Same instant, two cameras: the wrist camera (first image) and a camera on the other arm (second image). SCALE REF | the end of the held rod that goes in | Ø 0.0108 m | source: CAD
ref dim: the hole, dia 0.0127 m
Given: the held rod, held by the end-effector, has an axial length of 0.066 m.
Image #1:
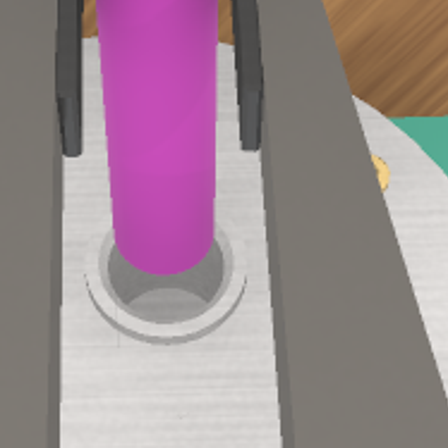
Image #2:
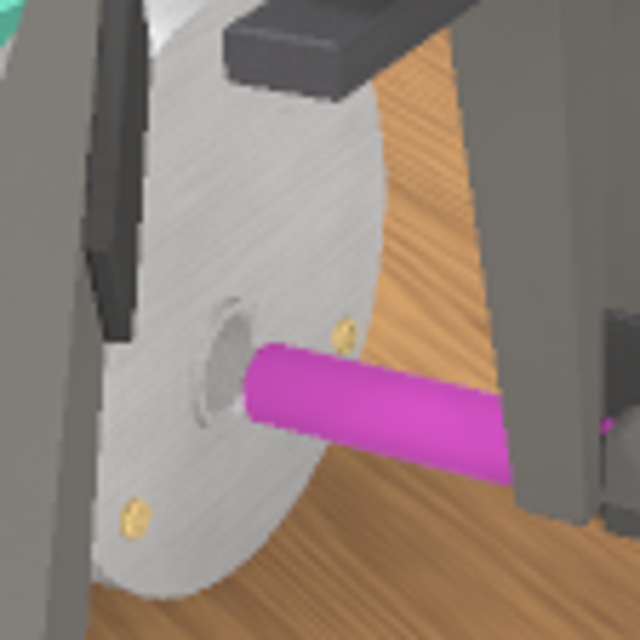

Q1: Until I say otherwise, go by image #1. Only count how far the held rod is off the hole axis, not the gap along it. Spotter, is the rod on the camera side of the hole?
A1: No
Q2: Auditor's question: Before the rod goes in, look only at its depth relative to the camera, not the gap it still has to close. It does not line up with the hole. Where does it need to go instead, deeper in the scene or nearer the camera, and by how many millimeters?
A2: Nearer the camera, 1 mm
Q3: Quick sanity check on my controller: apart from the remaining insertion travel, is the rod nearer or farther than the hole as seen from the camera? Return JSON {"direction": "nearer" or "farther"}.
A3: {"direction": "farther"}
